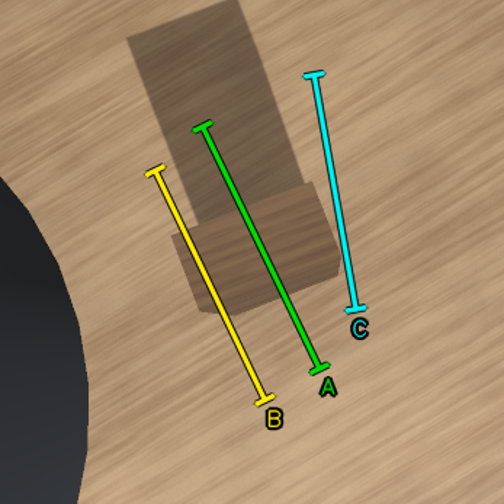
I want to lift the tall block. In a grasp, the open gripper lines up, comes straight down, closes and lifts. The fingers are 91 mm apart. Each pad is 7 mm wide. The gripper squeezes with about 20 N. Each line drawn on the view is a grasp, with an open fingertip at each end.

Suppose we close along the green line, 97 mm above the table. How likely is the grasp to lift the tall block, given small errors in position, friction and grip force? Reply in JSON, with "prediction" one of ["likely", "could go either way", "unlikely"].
{"prediction": "likely"}
